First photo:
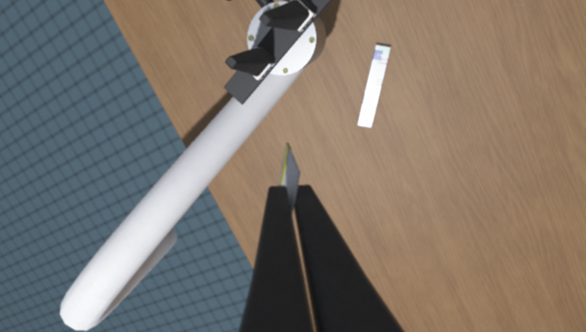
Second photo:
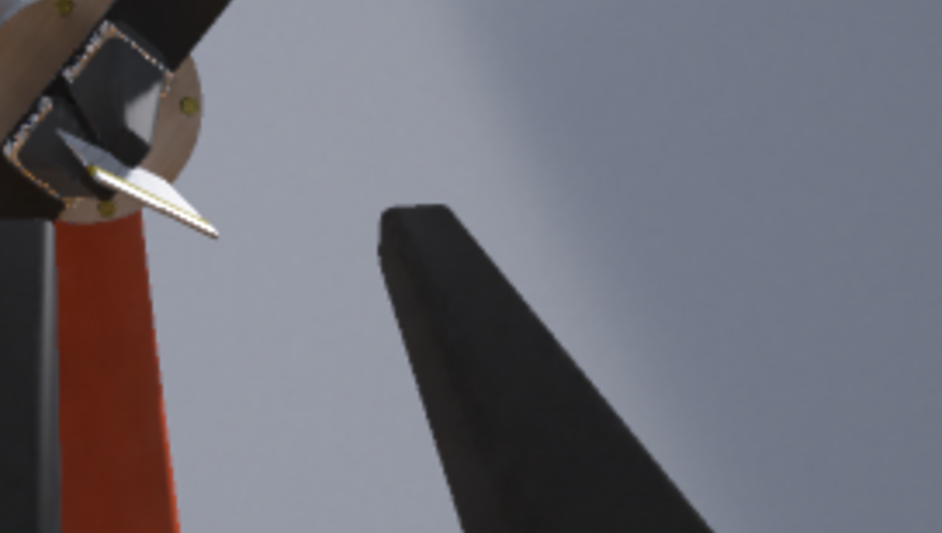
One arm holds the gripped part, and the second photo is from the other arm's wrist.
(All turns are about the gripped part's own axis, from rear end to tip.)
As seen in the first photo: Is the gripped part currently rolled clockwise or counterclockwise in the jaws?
Clockwise
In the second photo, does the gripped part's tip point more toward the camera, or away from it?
Toward
